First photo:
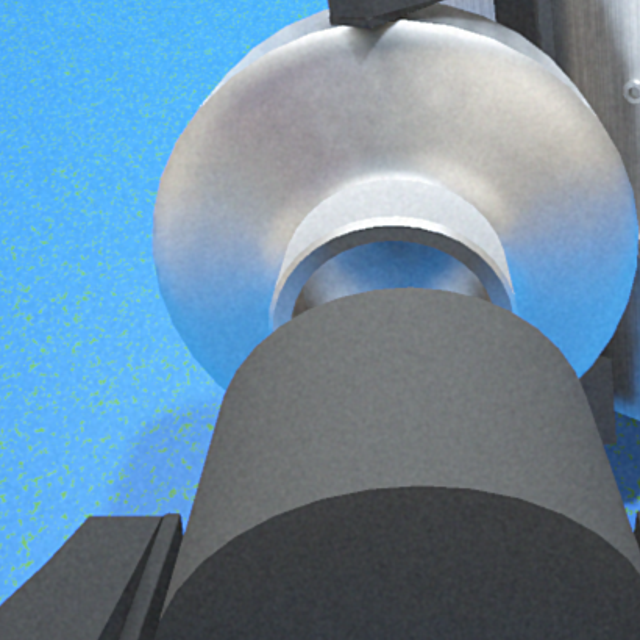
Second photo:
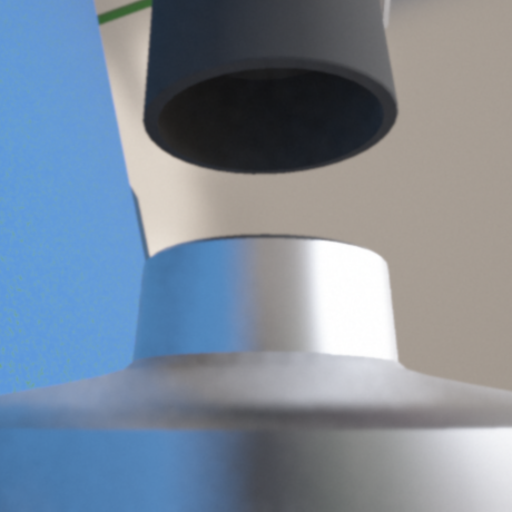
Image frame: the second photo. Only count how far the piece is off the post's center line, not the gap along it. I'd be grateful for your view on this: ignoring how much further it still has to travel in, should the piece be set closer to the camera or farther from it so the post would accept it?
farther
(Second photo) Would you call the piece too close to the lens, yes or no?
Yes
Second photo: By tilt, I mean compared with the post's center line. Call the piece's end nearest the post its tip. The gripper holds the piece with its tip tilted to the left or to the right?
The tip is tilted to the right.
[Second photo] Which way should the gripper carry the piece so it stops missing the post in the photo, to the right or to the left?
It should carry it to the left.
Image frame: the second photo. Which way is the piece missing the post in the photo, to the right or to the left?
It's missing it to the right.
